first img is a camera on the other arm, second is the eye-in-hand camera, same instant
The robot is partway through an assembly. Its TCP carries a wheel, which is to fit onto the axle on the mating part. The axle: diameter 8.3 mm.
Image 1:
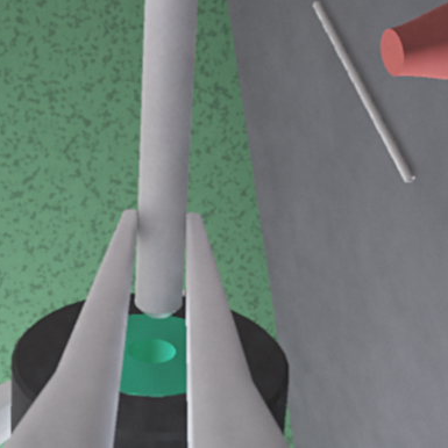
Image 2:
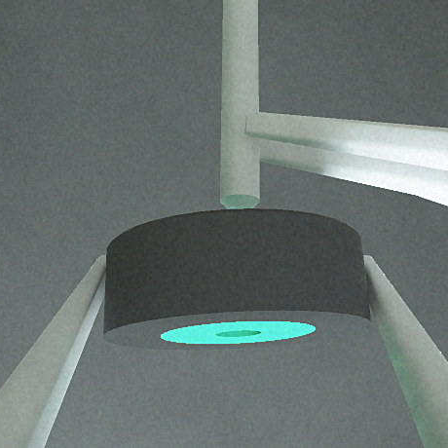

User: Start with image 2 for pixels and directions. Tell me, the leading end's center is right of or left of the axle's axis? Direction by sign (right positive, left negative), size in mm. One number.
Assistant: -0.9
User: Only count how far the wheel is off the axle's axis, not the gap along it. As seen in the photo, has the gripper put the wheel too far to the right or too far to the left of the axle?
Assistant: It has put it too far to the left.
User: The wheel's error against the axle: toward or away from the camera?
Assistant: Toward
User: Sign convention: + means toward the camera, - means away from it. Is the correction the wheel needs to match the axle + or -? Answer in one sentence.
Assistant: The correction is -.
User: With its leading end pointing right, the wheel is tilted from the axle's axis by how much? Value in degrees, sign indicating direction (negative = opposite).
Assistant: -2.6
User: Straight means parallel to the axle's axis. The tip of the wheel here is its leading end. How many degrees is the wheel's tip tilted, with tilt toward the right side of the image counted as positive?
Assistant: -2.6°
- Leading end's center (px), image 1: x=151, y=350
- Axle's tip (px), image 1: x=158, y=311
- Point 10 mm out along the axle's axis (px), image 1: x=156, y=361
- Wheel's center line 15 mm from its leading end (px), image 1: x=147, y=424
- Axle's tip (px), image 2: x=239, y=209
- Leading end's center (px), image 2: x=235, y=247
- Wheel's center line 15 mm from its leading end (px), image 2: x=238, y=324
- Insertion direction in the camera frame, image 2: [-0.01, -0.93, 0.37]
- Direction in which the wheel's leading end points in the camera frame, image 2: [-0.05, -0.93, 0.37]
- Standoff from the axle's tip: 8.5 mm
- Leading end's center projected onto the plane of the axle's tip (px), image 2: x=235, y=207
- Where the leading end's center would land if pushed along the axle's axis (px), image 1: x=152, y=308
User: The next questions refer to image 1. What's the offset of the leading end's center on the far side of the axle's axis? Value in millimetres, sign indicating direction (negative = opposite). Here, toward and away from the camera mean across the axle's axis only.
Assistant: 1.1
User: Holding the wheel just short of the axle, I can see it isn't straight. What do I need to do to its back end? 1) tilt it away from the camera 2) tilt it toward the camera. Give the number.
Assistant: 1
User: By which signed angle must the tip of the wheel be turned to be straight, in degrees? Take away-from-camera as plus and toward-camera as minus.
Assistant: -2.6°
